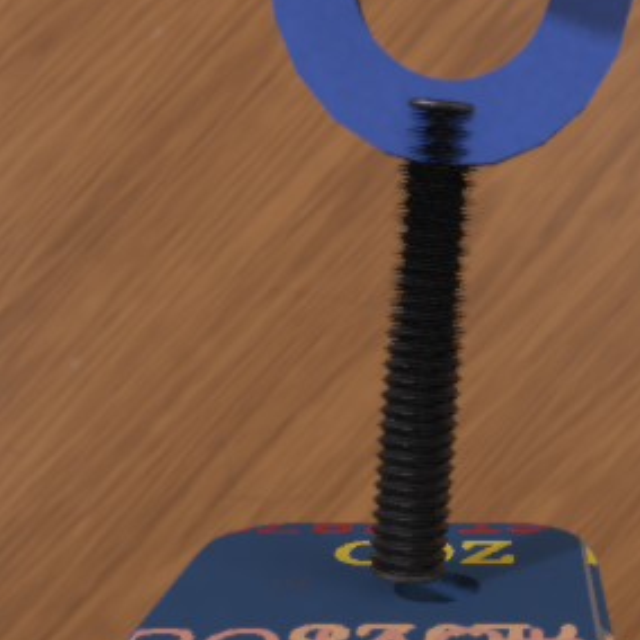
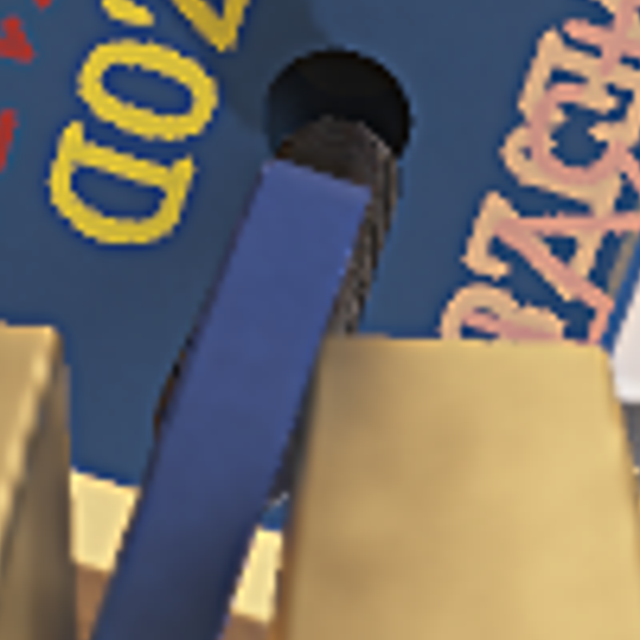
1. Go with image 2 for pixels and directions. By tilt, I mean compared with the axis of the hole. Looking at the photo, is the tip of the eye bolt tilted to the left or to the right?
To the right.
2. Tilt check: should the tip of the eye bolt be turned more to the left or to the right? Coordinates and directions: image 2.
left
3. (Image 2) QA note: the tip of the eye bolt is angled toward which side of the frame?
Right
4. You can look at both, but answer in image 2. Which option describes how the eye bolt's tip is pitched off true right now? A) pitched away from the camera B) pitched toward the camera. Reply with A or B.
A
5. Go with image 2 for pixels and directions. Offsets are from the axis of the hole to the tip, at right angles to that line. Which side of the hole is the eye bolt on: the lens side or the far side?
the far side
